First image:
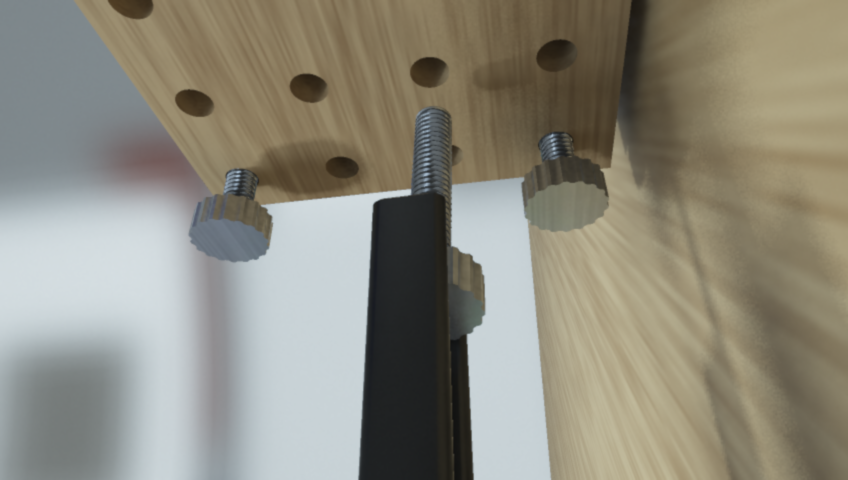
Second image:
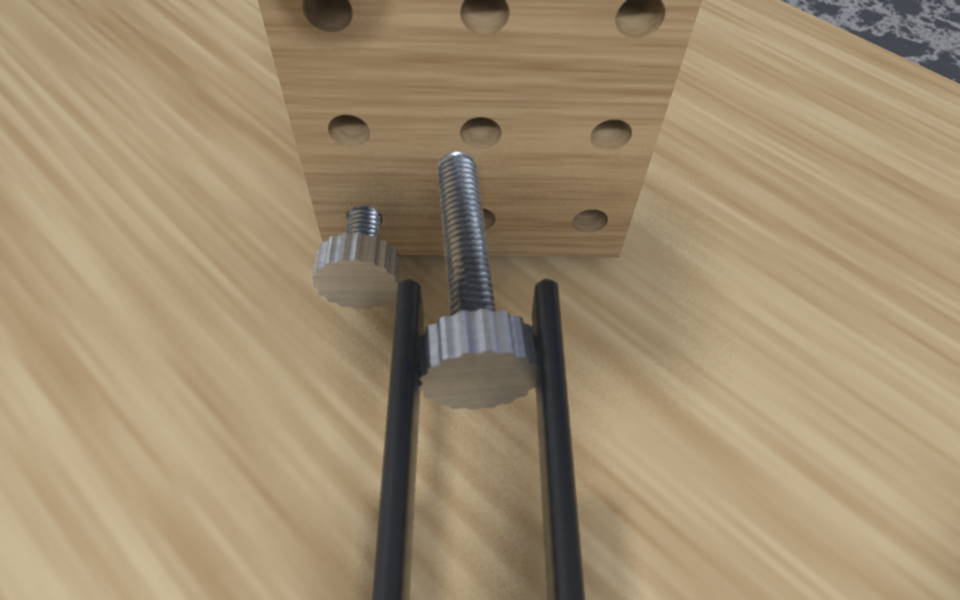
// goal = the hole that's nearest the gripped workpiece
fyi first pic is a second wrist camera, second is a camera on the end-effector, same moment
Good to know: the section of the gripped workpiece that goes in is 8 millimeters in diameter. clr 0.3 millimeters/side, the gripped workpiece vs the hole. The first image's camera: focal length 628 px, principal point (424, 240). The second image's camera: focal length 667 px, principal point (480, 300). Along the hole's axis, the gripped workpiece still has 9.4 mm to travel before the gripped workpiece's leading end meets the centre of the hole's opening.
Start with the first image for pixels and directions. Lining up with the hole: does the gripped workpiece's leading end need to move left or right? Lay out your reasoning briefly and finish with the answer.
Tip at (433, 119), hole at (429, 72)
Gap along the axis ≈ 9.4 mm
Pushed straight in, it lands at (433, 89)
Its miss has a component of 3.3 px right
Scale that way ≈ 4.58 px/mm
Offset = 3.3 / 4.58 = 0.7 mm
So: left

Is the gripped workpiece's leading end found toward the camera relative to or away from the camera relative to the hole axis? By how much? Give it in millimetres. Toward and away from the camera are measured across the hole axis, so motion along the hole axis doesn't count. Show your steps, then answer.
The first image: tip at (433, 119), hole at (429, 72)
The second image: tip at (457, 165), hole at (480, 133)
Let g be the gap along the axis, d the offset away from the first image's camera, and s the offset to the right in the first image
s ≈ 0.7 mm
In the first image it looks 9.6 mm out along the axis: 0.66 g + 0.76 d = 9.6
In the second image it looks -4.7 mm across the axis (right is positive): -0.99 d - 0.17 s = -4.7
Solving: g = 9.2 mm, d = 4.6 mm
So: 4.6 mm away

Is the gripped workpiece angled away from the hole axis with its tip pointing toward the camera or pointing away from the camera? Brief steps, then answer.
If it were straight, the gripped workpiece would be seen about 45° from end-on
It's seen about 40° from end-on
Its rear end leans 45 - 40 = 5° toward the camera, so its tip points away from the camera
So: away

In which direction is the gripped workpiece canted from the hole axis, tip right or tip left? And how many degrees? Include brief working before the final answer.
Tip at (433, 119)
20 mm back along its center line: (431, 187)
If it were straight, that would be at (435, 193)
The difference has a component of 3.5 px left
At about 5.15 px/mm, that's 3.5 / 5.15 = 0.7 mm
Its rear end leans asin(0.7 / 20) = 2° that way, so its tip points right
So: 2° right
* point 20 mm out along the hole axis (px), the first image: (430, 141)
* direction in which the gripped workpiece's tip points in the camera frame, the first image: [0.03, -0.78, 0.63]
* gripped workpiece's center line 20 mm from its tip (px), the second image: (465, 242)
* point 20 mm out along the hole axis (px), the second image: (481, 205)
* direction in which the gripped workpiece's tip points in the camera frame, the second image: [-0.09, -0.81, 0.57]
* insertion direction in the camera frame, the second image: [0.00, -0.83, 0.56]
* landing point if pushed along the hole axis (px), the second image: (457, 133)
